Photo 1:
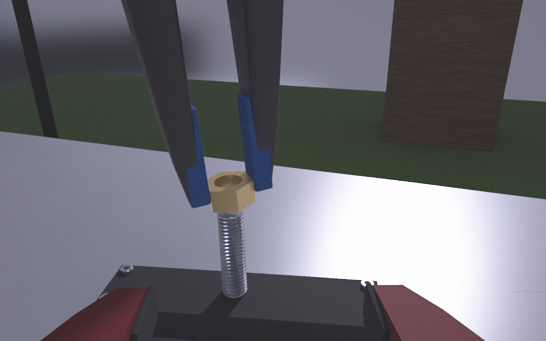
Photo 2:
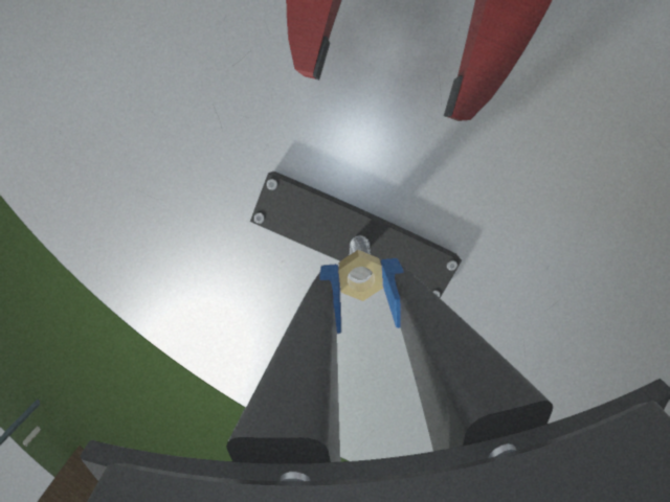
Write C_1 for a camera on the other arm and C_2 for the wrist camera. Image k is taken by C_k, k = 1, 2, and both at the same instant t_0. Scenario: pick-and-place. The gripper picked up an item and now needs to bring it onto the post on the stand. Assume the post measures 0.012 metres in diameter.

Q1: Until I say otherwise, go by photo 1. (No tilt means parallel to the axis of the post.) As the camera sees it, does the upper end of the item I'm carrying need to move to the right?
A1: Yes

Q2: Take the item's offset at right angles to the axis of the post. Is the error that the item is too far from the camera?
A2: No

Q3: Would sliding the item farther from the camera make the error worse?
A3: No

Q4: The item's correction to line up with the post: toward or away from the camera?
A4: Away
